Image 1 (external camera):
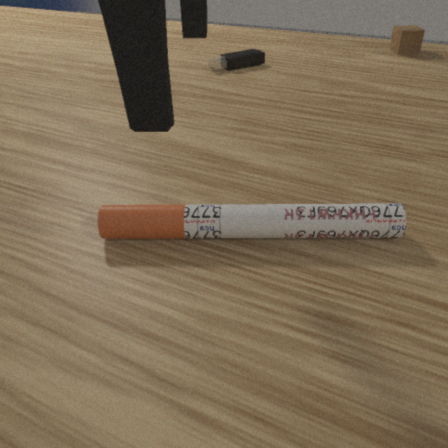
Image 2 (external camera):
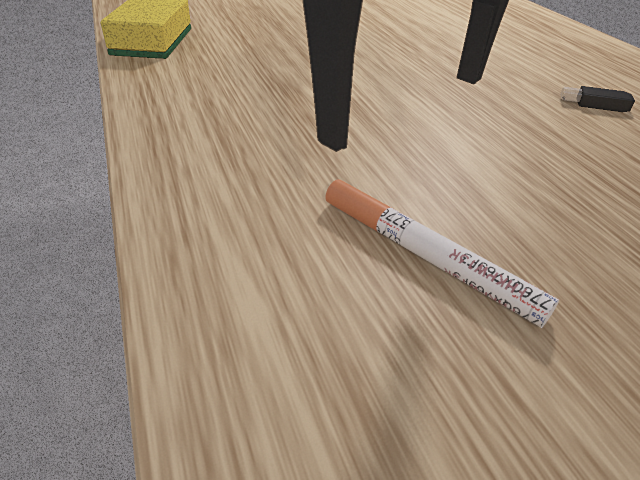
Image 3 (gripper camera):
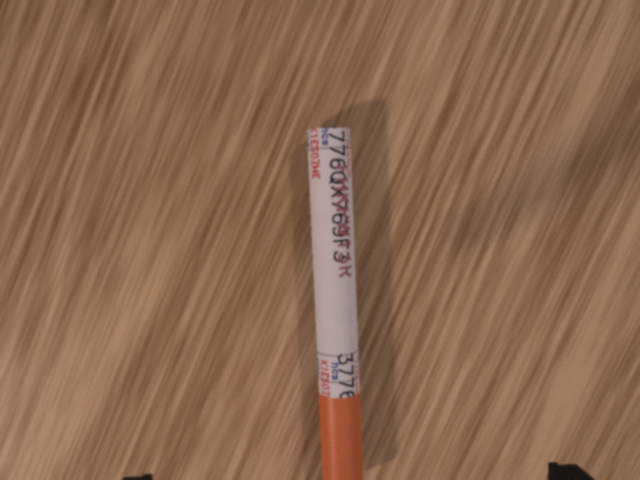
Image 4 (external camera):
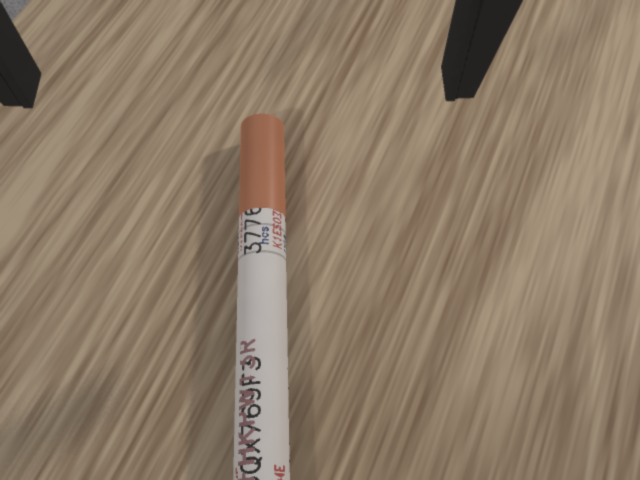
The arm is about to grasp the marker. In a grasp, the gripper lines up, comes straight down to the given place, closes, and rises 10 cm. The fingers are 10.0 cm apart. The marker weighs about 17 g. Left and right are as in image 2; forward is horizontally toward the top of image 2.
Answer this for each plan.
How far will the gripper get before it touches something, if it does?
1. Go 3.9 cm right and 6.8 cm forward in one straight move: All the way
